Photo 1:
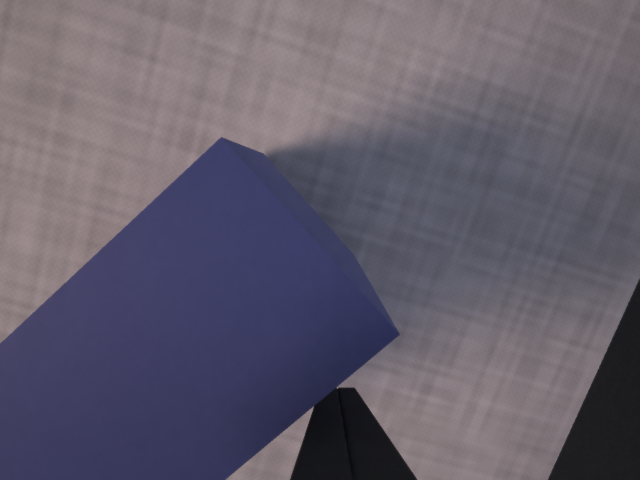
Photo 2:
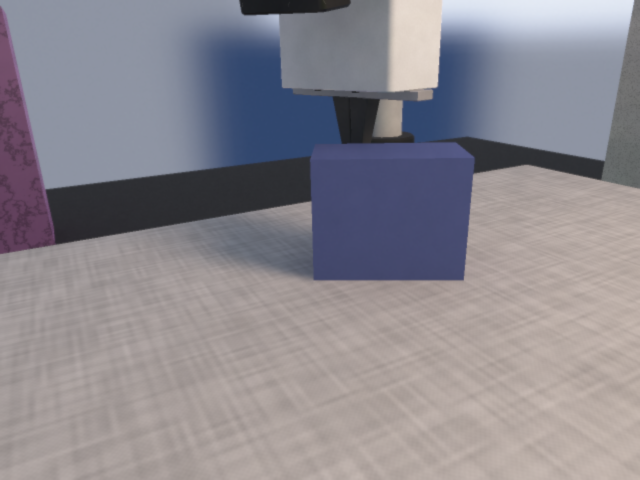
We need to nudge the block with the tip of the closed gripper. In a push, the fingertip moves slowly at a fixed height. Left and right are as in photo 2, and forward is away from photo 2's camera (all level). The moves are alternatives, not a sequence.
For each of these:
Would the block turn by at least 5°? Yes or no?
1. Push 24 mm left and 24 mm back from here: Yes
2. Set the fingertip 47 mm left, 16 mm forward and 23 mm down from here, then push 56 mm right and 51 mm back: Yes
